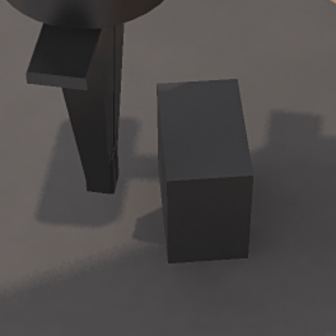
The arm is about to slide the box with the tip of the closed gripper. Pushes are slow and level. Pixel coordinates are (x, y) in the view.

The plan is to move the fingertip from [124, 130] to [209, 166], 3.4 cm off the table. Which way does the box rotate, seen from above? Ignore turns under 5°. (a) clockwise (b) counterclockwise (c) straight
a
